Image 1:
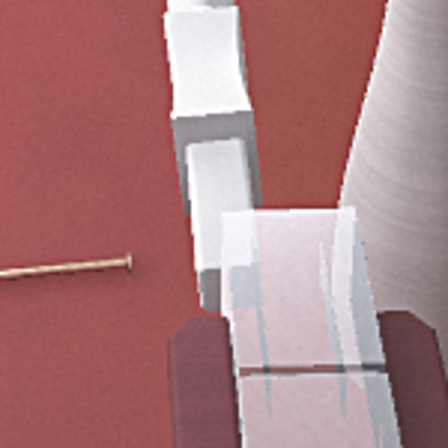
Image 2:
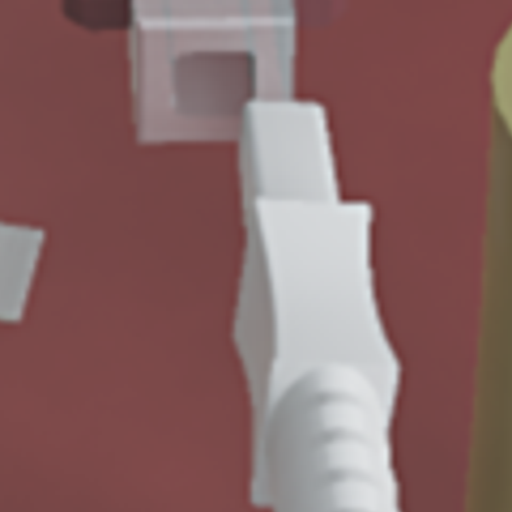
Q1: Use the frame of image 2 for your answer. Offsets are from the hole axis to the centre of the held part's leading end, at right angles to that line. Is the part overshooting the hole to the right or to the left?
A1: right
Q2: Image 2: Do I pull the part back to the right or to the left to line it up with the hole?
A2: left
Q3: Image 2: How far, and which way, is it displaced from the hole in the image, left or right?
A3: 3.8 mm right
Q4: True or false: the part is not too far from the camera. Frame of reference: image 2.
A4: False
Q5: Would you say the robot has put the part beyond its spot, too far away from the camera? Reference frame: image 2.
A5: Yes
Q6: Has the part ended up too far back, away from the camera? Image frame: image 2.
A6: Yes
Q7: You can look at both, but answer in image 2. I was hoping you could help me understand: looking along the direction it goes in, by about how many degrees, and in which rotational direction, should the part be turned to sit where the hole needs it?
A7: 6° counterclockwise
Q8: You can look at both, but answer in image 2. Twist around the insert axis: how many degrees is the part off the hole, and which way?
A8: 6°, clockwise
